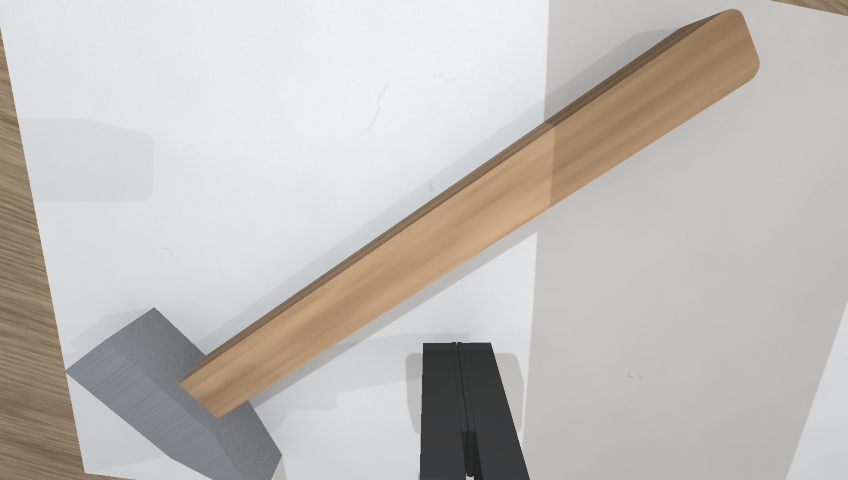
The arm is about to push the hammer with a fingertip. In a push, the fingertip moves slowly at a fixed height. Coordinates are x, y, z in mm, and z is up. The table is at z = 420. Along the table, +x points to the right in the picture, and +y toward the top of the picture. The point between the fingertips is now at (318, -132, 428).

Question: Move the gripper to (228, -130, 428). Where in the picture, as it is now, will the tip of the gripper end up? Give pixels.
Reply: (230, 355)

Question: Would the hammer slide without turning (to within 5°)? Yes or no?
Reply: No

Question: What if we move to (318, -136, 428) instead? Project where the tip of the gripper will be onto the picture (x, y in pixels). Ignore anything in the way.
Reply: (455, 371)

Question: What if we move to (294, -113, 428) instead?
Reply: (393, 320)

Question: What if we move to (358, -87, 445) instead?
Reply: (594, 275)
